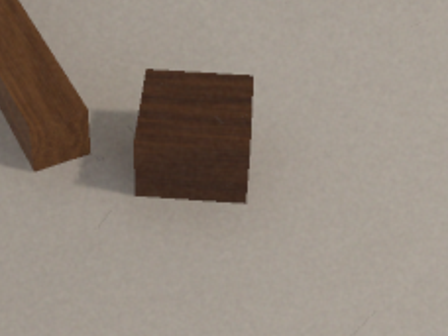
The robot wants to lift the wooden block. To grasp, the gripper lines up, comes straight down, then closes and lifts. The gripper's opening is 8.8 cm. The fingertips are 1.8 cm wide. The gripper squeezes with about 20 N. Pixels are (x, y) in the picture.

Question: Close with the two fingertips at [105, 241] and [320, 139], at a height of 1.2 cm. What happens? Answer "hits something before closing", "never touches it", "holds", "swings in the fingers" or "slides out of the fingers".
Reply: slides out of the fingers
